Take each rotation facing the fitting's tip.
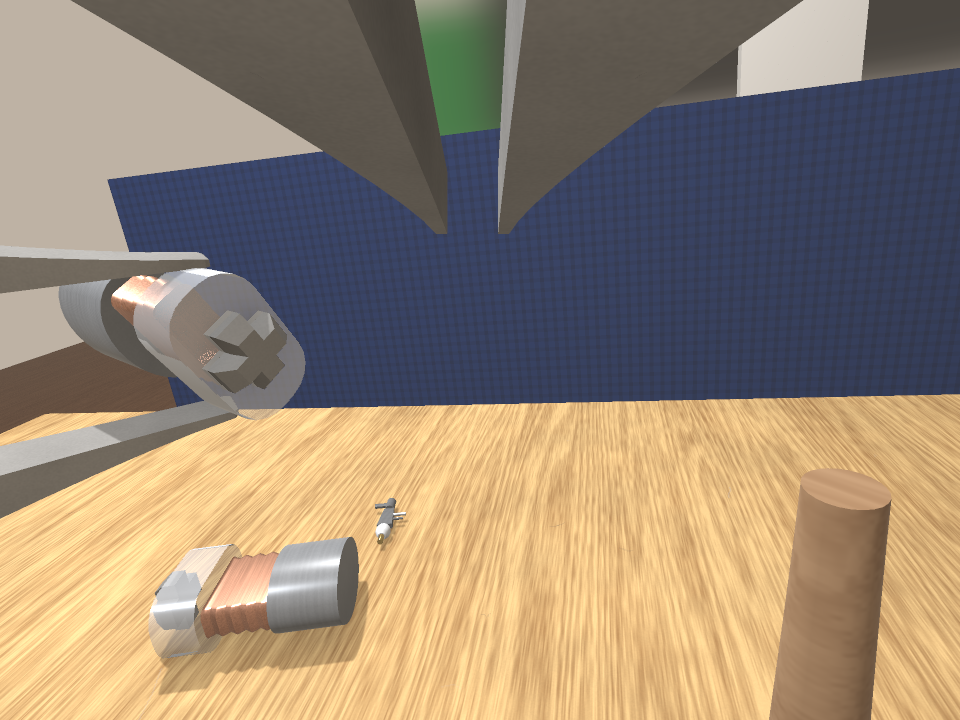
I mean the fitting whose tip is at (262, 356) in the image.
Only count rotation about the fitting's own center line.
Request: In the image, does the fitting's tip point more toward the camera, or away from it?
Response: toward

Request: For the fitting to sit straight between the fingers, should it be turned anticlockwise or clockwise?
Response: clockwise
